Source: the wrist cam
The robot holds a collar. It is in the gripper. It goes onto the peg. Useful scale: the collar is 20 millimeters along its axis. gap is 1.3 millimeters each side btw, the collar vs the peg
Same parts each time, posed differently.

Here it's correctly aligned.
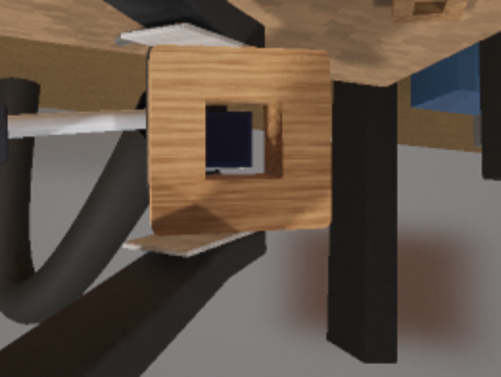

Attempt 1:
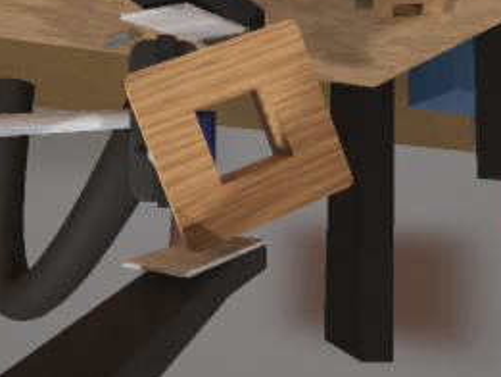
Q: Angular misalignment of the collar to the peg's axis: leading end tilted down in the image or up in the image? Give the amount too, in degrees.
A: 1° down
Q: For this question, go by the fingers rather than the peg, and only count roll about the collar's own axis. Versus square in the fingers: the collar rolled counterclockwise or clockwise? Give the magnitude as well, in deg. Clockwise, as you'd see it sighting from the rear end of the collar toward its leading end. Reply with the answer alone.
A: 20° counterclockwise
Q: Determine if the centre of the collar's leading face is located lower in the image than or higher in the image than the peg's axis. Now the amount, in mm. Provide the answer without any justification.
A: 0.6 mm higher
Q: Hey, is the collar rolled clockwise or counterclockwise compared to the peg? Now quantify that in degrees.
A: 20° counterclockwise
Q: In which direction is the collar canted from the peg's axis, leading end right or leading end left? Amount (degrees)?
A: 0°
